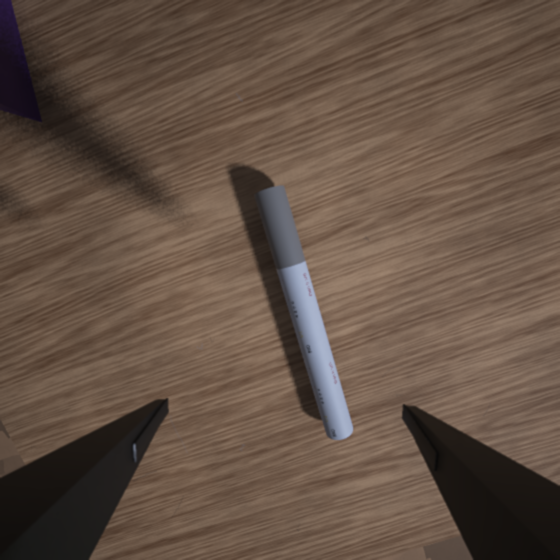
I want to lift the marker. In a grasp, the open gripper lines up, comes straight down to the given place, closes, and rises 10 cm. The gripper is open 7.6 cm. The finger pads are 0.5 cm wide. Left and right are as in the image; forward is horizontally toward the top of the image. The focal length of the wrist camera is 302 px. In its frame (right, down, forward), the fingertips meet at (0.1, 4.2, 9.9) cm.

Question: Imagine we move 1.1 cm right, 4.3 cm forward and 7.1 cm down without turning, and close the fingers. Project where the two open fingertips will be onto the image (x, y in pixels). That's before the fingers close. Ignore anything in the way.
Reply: (234, 258) and (376, 260)

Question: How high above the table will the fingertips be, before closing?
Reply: 0.6 cm

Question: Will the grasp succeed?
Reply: Yes

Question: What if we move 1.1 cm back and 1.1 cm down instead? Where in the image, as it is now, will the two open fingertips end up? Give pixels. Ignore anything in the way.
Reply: (181, 417) and (388, 422)

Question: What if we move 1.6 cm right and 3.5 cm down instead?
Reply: (235, 361) and (408, 364)

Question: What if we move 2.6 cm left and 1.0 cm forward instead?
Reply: (87, 374) and (321, 380)
